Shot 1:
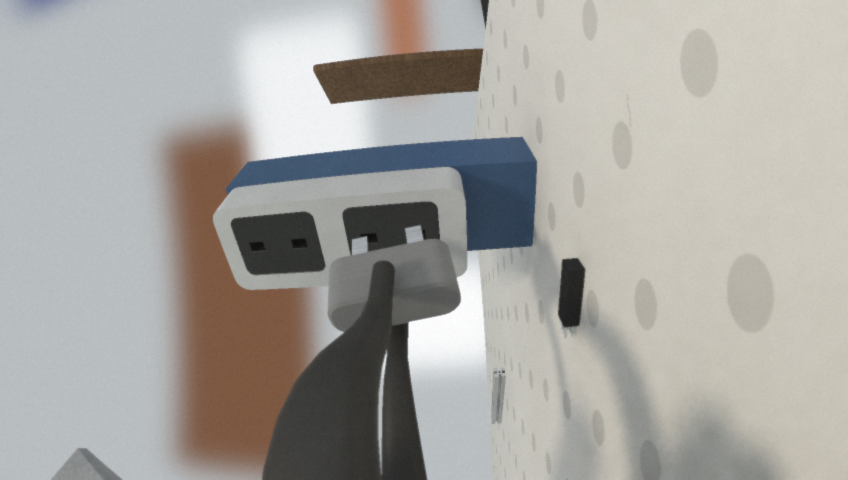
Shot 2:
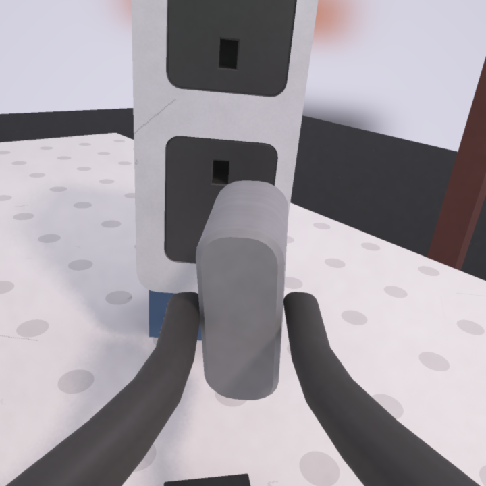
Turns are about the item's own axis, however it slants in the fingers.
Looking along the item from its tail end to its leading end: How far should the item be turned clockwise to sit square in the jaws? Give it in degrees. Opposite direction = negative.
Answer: 0
